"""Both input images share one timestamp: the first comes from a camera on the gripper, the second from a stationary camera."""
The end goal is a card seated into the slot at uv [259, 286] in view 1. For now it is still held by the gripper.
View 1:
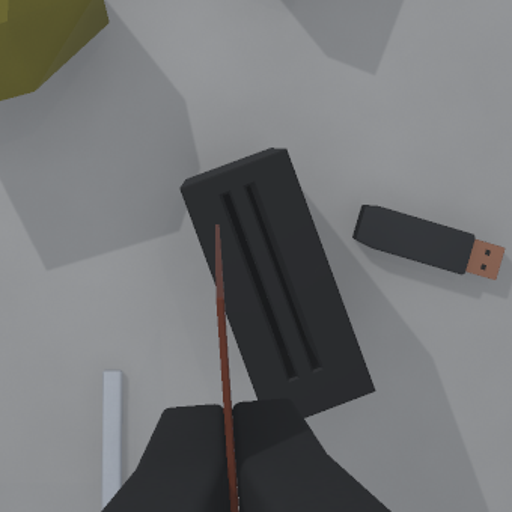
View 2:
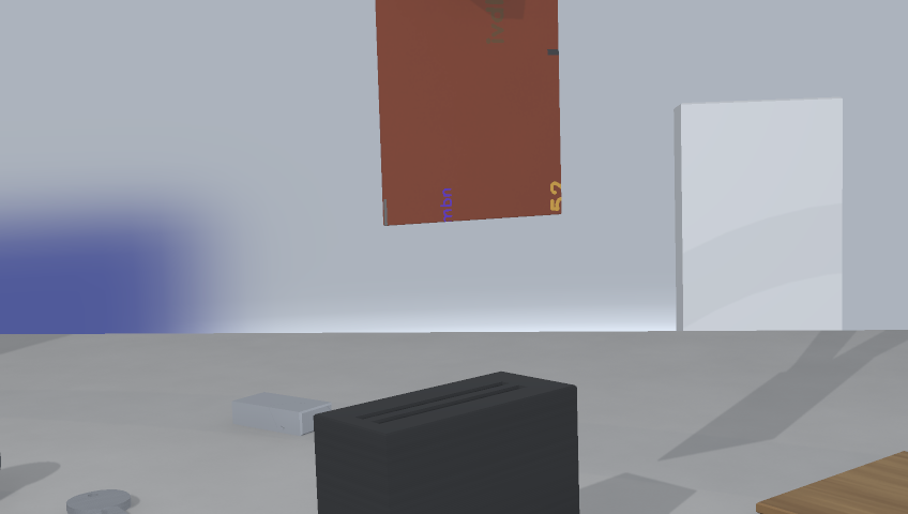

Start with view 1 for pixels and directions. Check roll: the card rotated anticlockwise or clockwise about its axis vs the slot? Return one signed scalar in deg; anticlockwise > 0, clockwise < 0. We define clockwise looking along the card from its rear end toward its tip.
-16

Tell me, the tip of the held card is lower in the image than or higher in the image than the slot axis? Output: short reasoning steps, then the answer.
Tip at (225, 347), slot at (259, 286)
Gap along the axis ≈ 52.6 mm
Pushed straight in, it lands at (222, 301)
Its miss has a component of 14.9 px toward the bottom of the picture
Scale that way ≈ 3.55 px/mm
Offset = 14.9 / 3.55 = 4.2 mm
So: Lower

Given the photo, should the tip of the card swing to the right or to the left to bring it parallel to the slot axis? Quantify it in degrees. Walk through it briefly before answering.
Tip at (225, 347)
50 mm back along its center line: (230, 425)
If it were straight, that would be at (231, 425)
The difference has a component of 1.6 px to the left
At about 6.34 px/mm, that's 1.6 / 6.34 = 0.3 mm
Its rear end leans asin(0.3 / 50) = 0° that way
So: 0°

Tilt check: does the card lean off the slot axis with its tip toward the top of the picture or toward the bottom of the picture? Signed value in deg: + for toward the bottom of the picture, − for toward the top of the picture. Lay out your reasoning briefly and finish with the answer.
Tip at (225, 347)
50 mm back along its center line: (230, 425)
If it were straight, that would be at (231, 425)
The difference has a component of 0.6 px toward the bottom of the picture
At about 6.35 px/mm, that's 0.6 / 6.35 = 0.1 mm
Its rear end leans asin(0.1 / 50) = 0° that way
So: 0
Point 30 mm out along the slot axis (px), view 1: (266, 307)
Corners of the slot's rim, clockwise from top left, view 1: (221, 196), (229, 193), (296, 376), (289, 379)
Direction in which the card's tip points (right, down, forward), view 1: [-0.03, 0.00, 1.00]
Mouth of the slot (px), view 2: (453, 403)
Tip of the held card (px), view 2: (475, 219)
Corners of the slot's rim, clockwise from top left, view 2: (375, 421), (518, 385), (523, 386), (380, 422)
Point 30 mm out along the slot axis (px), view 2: (450, 298)
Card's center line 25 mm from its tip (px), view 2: (473, 127)
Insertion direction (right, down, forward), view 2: [0.03, 0.99, 0.10]
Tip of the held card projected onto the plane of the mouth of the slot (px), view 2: (481, 409)

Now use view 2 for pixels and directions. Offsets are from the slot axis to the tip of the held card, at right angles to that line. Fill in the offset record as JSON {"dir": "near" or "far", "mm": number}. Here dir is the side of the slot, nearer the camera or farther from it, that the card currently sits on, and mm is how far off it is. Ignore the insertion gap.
{"dir": "near", "mm": 8.1}

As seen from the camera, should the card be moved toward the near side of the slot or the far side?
far
